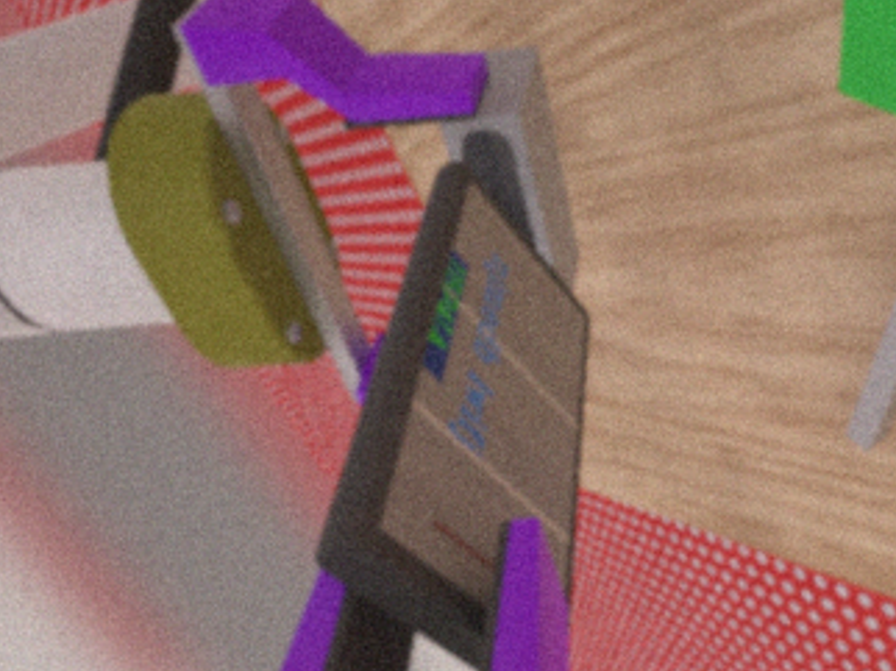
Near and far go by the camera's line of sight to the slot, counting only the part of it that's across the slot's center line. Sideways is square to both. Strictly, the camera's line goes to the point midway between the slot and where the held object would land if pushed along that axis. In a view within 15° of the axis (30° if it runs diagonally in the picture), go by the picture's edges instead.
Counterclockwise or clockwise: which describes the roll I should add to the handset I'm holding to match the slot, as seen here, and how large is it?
Clockwise, 26°.

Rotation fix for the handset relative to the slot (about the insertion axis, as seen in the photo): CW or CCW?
CW

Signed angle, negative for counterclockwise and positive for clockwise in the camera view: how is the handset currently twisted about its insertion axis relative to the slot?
-26°

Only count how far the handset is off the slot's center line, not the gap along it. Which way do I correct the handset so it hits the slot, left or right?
left

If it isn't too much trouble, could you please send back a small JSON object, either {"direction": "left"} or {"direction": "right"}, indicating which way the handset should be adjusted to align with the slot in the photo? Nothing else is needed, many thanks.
{"direction": "left"}

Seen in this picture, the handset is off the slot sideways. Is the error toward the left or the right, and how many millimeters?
Toward the right, 3 mm

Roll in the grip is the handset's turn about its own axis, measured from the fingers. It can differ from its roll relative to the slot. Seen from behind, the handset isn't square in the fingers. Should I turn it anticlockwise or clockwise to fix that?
clockwise

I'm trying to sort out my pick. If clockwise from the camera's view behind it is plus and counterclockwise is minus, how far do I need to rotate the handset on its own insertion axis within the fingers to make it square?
26°

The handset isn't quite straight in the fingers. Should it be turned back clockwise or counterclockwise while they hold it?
It should be turned back clockwise, 26 degrees.

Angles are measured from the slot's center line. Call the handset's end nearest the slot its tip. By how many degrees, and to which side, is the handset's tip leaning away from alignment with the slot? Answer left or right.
2 degrees, left

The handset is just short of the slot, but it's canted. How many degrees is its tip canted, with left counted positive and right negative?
+2°

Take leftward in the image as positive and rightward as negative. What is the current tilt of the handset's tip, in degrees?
2°

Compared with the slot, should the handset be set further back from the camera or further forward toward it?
Further back

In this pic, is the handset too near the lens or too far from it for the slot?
Too near
